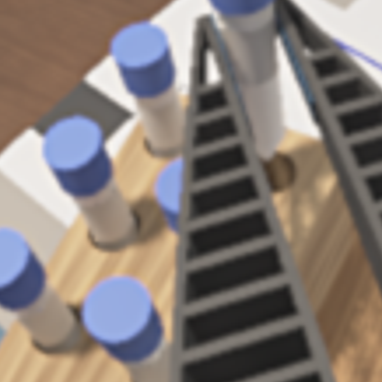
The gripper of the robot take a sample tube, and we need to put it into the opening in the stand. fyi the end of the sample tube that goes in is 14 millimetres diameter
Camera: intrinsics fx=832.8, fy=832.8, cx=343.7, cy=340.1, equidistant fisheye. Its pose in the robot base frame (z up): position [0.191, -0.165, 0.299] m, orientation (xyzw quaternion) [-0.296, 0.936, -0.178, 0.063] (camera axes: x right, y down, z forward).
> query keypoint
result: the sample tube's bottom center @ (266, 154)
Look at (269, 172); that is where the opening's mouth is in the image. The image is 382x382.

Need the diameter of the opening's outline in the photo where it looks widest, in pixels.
55

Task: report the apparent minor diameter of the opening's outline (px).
45

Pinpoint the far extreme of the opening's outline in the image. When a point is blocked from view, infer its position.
(265, 150)

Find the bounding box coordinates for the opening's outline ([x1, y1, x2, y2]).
[242, 150, 296, 195]

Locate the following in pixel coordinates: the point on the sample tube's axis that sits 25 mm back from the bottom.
(259, 105)

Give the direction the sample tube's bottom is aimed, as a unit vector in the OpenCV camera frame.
[0.01, 0.37, 0.93]

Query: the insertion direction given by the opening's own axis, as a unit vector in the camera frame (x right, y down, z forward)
[0.01, 0.37, 0.93]

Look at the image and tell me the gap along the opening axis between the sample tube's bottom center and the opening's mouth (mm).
11

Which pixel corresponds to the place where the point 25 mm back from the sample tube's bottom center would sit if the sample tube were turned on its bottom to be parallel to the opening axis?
(258, 105)

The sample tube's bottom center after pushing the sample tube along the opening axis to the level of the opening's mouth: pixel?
(269, 174)

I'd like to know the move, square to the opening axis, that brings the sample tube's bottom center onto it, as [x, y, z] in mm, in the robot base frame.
[0.5, -0.4, 0.0]

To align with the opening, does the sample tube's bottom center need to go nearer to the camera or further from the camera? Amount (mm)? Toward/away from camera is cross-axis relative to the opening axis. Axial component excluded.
1 mm further

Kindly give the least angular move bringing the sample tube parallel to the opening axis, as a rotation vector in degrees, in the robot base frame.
[0, 0, 0]

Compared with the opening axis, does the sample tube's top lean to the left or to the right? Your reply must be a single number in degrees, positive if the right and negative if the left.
0
